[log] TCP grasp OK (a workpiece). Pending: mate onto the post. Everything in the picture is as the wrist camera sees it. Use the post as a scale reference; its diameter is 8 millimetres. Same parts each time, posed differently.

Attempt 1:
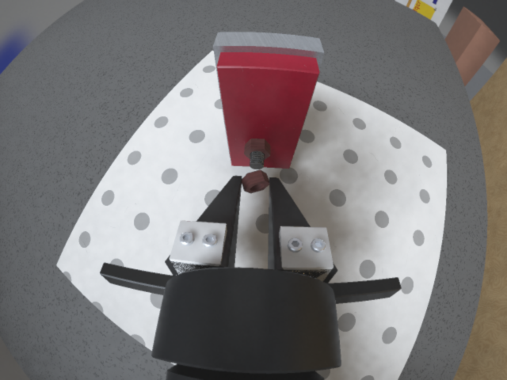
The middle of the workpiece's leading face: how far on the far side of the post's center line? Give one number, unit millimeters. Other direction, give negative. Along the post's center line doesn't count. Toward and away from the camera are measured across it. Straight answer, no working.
+3.0
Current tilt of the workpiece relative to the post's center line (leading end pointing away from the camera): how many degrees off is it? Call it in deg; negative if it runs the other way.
0
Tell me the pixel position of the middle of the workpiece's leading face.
[253, 176]
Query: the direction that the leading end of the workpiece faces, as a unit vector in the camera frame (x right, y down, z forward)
[-0.30, -0.89, 0.36]

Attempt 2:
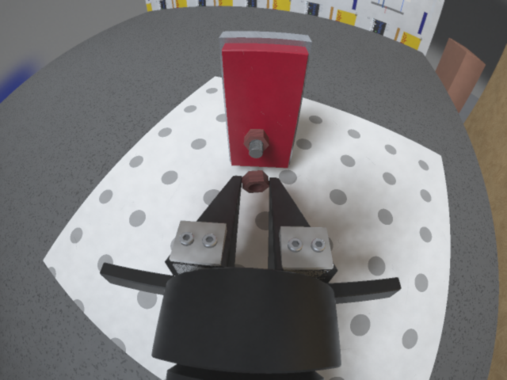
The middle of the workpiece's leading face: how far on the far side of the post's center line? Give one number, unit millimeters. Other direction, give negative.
+6.0
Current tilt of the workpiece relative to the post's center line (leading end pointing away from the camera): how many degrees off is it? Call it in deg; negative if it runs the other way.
-8
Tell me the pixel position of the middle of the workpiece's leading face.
[254, 176]
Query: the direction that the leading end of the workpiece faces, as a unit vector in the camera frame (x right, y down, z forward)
[-0.10, -0.89, 0.45]

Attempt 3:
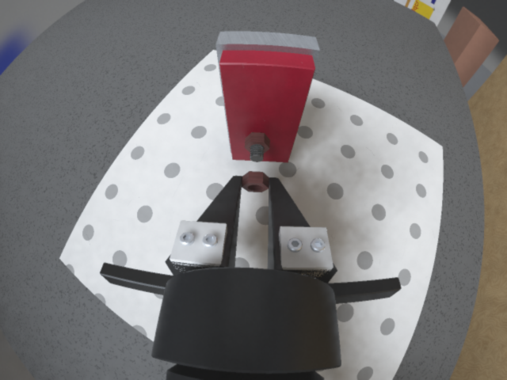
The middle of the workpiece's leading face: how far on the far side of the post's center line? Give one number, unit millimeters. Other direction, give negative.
0.0
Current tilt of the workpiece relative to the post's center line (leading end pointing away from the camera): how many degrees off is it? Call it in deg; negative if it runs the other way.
0
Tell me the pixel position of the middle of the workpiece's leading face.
[255, 176]
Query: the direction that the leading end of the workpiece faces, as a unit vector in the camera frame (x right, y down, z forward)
[0.05, -0.93, 0.37]

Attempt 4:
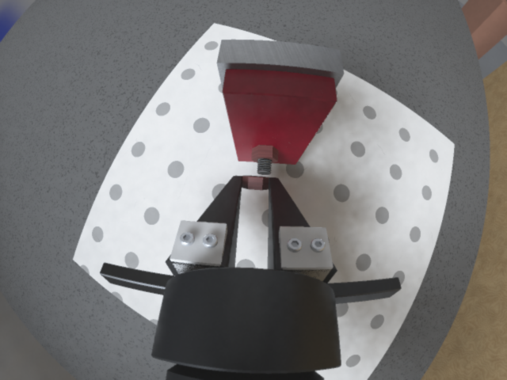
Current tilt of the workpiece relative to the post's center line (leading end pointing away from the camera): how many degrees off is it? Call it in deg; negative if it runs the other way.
-15
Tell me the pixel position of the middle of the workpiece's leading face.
[255, 176]
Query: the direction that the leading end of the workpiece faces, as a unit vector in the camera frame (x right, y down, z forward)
[0.07, -0.99, -0.10]

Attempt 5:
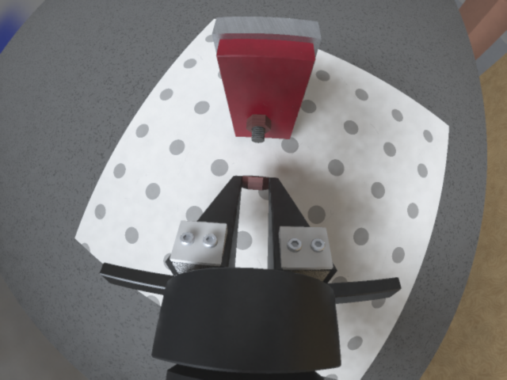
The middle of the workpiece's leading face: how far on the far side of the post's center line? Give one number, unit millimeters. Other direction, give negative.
-2.6
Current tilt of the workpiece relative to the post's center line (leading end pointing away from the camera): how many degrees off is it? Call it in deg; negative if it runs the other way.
-17
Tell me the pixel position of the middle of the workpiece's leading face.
[255, 176]
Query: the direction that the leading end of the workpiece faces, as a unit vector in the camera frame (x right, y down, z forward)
[0.06, -0.99, -0.11]

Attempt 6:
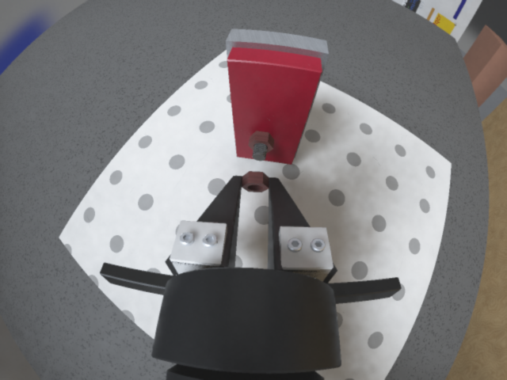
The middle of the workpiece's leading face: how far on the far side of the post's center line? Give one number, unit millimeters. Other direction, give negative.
0.0
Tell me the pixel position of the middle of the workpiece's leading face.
[255, 176]
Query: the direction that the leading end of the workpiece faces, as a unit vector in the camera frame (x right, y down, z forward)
[0.05, -0.93, 0.37]

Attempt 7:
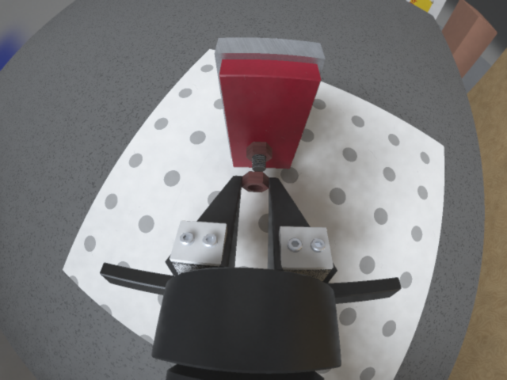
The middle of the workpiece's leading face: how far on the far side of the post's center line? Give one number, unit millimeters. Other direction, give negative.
-0.2
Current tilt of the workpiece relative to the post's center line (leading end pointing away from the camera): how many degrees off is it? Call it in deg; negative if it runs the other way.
+2
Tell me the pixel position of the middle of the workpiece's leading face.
[255, 176]
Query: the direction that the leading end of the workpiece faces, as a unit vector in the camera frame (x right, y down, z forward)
[0.05, -0.93, 0.37]

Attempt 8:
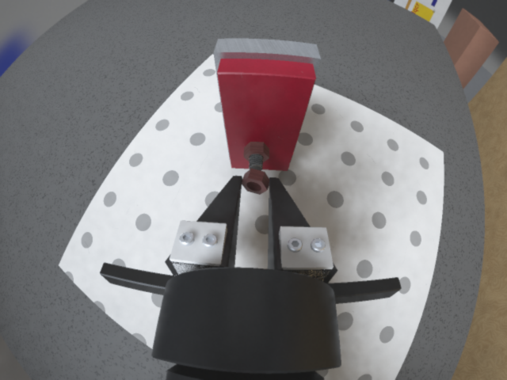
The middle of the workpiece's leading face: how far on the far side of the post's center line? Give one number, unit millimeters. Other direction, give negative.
-0.5
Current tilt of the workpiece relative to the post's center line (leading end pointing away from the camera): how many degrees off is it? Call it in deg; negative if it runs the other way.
+10
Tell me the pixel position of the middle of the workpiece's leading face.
[257, 176]
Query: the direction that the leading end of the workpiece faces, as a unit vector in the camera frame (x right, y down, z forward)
[0.28, -0.80, 0.52]
